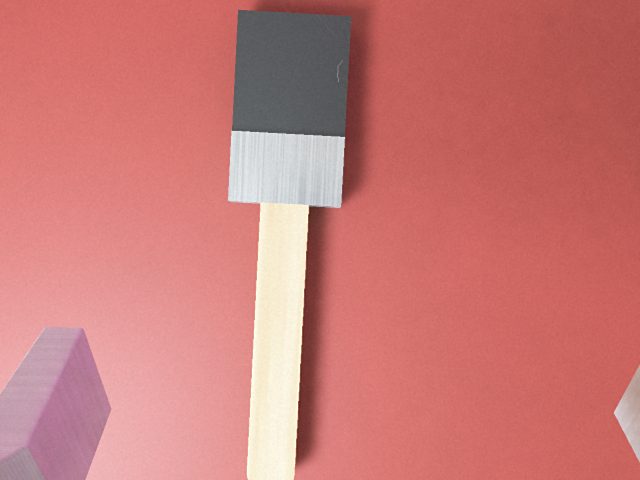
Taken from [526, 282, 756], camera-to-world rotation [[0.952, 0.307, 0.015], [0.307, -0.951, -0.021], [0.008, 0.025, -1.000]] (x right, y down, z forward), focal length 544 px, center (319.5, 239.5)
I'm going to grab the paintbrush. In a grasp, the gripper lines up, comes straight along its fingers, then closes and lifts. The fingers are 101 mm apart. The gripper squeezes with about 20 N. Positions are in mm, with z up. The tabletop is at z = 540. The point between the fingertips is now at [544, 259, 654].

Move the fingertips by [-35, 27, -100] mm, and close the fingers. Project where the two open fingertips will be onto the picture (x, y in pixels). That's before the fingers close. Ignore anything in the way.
[137, 202] and [411, 205]

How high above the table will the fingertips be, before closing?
15 mm

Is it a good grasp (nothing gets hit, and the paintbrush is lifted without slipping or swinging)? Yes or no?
Yes
